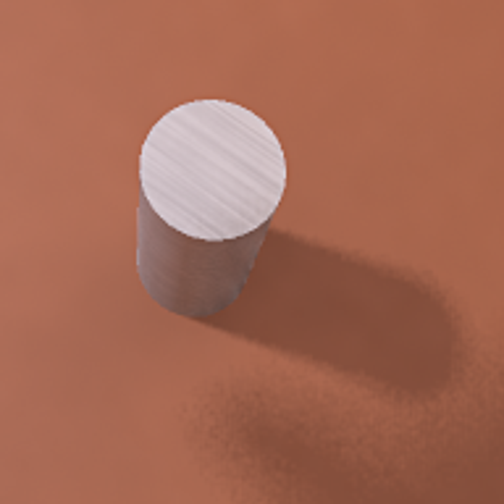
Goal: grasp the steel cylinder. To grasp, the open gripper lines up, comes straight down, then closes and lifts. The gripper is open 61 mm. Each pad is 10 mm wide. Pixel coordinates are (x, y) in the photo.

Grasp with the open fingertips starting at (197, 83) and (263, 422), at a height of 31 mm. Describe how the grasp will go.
It's held firmly, and lifts cleanly.
